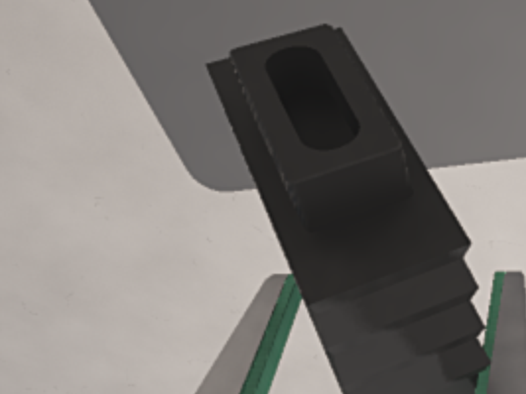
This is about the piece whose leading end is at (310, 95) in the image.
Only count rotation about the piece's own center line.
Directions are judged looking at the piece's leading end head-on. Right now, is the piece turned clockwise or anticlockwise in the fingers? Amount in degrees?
anticlockwise, 30°
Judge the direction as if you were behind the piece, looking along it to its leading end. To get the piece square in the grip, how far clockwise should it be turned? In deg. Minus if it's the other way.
-30
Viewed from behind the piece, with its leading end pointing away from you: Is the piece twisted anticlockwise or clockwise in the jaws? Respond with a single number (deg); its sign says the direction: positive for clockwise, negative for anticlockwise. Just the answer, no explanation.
30
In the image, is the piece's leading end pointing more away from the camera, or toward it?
toward
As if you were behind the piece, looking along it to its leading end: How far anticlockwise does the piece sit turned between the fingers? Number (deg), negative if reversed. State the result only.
-30
